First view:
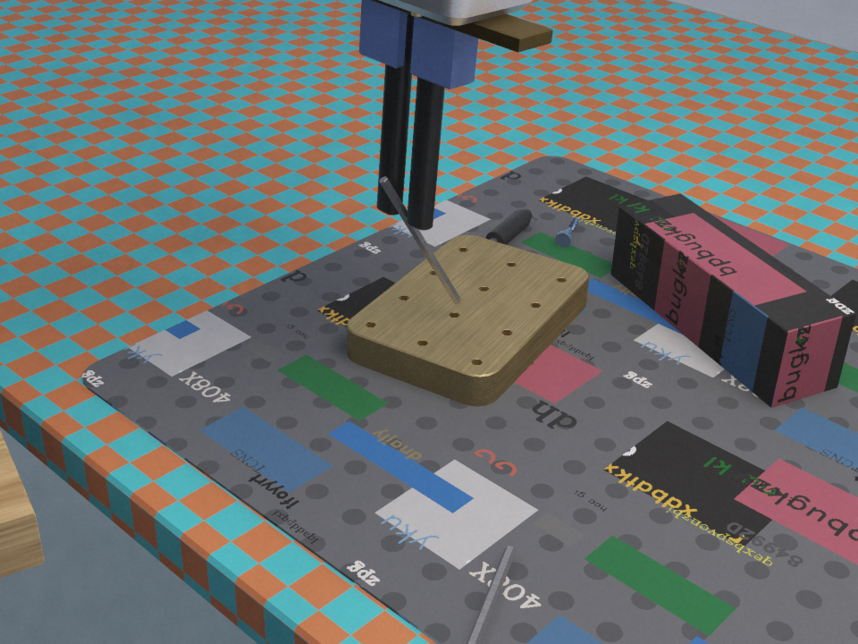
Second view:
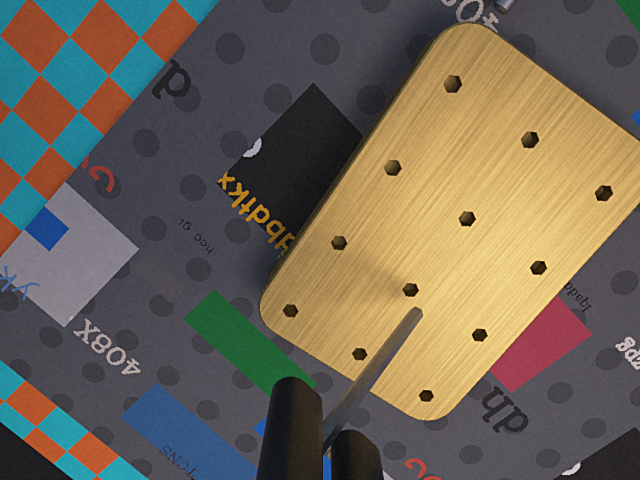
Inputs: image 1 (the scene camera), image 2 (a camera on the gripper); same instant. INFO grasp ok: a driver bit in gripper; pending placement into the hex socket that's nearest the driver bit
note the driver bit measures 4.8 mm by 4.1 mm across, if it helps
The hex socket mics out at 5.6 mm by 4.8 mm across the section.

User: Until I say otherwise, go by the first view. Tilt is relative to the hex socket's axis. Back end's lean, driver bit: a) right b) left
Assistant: b

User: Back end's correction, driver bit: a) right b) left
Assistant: a

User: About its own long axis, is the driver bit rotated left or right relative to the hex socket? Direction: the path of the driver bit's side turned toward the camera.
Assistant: Left

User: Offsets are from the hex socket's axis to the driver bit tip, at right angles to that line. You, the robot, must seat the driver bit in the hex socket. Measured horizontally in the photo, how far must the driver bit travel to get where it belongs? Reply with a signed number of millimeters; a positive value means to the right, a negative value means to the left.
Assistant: -1.4 mm

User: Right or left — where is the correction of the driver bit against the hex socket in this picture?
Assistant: Left

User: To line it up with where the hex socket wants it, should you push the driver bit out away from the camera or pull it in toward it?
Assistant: Push out

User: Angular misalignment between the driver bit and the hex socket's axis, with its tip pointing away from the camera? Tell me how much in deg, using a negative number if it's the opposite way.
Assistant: 10.5

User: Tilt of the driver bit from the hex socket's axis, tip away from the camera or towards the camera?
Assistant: Away
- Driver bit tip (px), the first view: (457, 301)
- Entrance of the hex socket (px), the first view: (454, 314)
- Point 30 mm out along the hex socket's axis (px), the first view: (456, 262)
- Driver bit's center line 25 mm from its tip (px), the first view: (436, 266)
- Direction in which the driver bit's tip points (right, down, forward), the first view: [0.43, 0.68, 0.60]
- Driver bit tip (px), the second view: (417, 312)
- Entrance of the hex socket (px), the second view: (410, 290)
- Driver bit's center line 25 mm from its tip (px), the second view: (385, 353)
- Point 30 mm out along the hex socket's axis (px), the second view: (422, 330)
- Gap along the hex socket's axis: 10.0 mm
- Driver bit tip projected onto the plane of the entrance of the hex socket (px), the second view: (413, 299)
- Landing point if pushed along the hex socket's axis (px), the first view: (457, 318)
